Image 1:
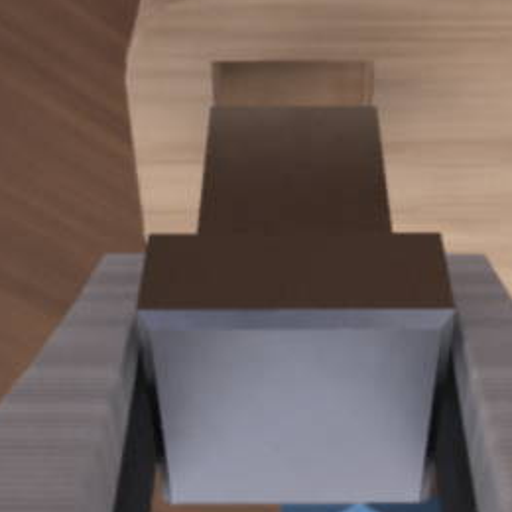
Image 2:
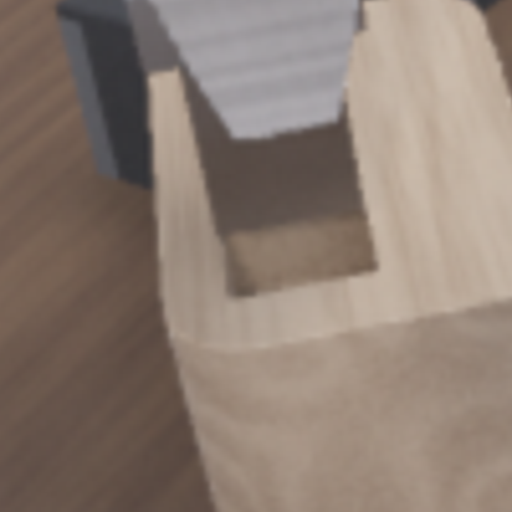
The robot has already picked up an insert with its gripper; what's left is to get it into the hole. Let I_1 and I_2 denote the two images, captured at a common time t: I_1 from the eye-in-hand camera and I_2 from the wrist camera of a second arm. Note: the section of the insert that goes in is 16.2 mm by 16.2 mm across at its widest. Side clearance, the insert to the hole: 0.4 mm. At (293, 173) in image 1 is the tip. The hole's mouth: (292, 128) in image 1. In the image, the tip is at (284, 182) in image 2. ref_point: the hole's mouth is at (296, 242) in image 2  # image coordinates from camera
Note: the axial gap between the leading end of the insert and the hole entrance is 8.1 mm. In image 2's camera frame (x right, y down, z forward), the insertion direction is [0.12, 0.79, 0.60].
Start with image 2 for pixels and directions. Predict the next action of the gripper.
It's lined up and straight, so guide it straight in.
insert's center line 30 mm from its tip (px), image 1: (295, 397)
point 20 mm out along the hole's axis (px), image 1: (293, 248)
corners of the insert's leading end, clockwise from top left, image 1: (210, 106), (376, 106), (369, 233), (218, 234)
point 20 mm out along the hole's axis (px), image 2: (265, 91)
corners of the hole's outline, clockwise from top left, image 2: (218, 216), (361, 188), (380, 271), (227, 301)
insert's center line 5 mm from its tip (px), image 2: (277, 144)
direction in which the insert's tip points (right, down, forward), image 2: [0.12, 0.79, 0.60]
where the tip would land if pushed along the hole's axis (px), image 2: (296, 242)
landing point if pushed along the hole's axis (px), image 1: (293, 129)
